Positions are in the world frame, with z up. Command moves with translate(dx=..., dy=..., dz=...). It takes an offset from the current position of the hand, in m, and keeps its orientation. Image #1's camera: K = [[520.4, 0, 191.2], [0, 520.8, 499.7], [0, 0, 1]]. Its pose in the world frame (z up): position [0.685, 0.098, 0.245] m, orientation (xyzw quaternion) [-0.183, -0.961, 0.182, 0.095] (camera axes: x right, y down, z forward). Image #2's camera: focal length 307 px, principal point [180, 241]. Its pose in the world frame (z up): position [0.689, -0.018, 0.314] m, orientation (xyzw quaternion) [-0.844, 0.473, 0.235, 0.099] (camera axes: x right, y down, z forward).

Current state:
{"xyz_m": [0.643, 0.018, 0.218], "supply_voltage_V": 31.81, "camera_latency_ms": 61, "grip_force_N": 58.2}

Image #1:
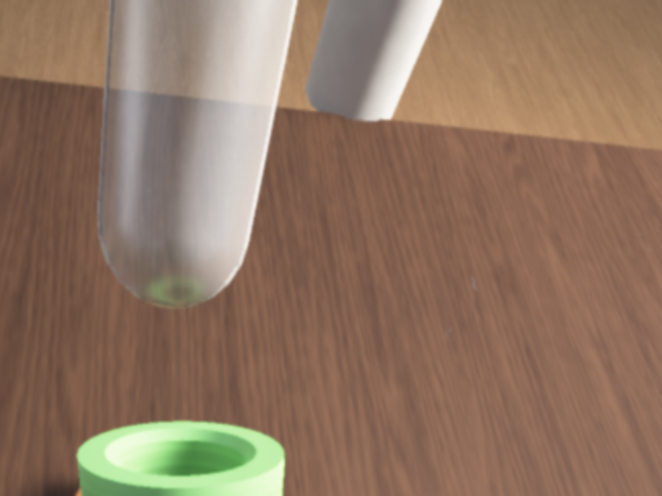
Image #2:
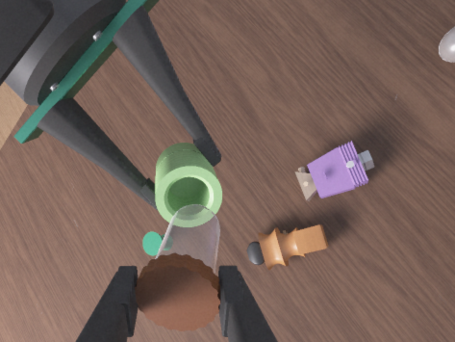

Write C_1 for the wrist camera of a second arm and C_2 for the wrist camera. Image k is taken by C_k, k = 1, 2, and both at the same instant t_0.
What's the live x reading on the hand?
0.643 m
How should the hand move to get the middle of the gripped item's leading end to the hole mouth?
translate(dx=0.002, dy=0.018, dz=-0.018)
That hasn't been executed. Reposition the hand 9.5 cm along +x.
translate(dx=0.095, dy=0.000, dz=0.000)
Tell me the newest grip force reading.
58.2 N
